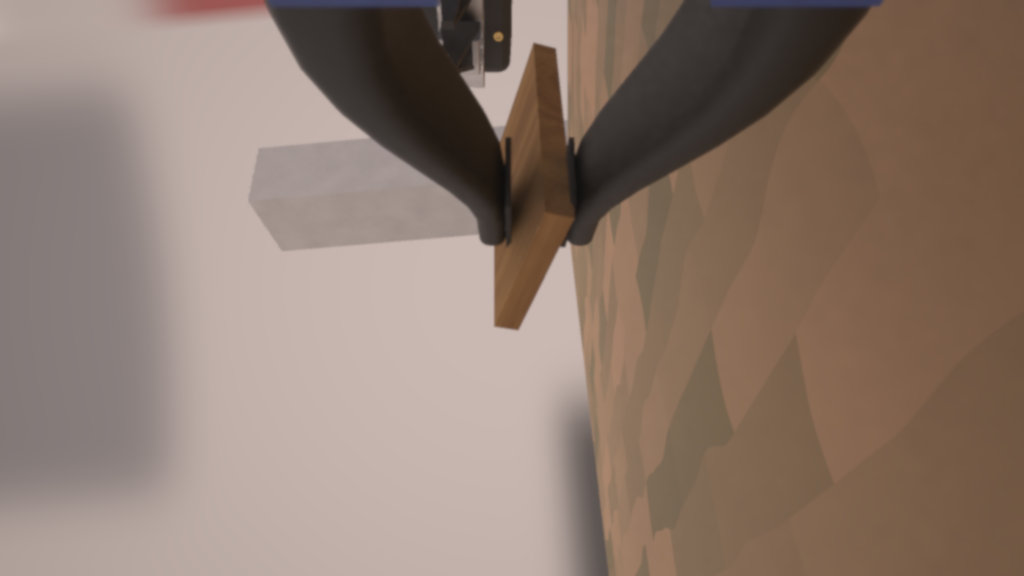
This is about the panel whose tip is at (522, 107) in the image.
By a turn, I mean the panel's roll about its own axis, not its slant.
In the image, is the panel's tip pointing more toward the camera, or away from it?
away
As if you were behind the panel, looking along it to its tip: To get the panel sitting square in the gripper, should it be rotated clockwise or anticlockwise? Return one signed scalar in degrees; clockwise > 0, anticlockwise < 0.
-16
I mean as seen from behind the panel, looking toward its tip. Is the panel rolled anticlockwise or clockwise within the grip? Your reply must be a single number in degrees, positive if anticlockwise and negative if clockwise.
-16
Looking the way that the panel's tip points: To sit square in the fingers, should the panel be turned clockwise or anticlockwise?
anticlockwise
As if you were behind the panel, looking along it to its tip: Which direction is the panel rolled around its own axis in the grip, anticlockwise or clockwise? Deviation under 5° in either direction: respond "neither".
clockwise
